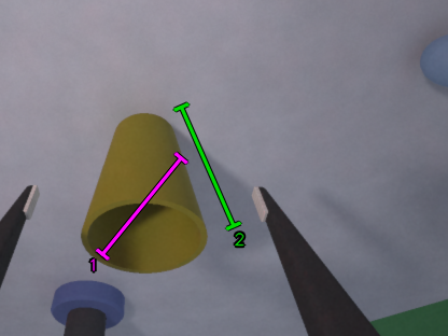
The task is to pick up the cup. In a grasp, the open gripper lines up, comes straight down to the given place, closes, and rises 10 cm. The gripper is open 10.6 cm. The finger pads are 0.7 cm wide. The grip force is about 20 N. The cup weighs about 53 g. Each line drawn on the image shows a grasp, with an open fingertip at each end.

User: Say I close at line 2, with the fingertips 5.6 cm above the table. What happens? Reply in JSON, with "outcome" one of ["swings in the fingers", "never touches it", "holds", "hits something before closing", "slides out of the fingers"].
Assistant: {"outcome": "never touches it"}
